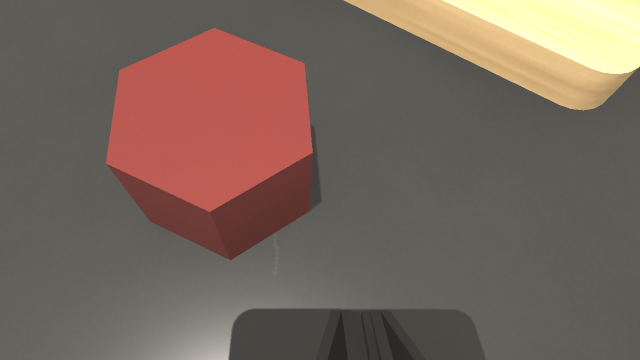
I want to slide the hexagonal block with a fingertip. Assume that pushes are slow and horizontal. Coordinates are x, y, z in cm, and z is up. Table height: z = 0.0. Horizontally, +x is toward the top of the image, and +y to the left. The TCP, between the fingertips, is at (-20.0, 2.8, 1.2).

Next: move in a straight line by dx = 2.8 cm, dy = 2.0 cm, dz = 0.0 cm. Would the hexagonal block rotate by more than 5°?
No.

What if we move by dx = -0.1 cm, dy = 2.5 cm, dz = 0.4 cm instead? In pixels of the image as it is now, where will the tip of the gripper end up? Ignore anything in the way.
(203, 338)
